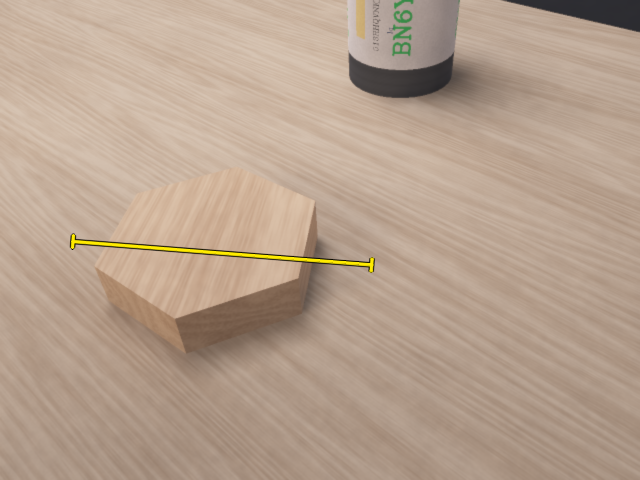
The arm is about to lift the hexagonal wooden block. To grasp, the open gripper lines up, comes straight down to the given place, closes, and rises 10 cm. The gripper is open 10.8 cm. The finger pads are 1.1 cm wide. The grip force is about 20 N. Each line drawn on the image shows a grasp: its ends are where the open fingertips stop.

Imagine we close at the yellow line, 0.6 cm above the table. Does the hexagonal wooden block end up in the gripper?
Yes
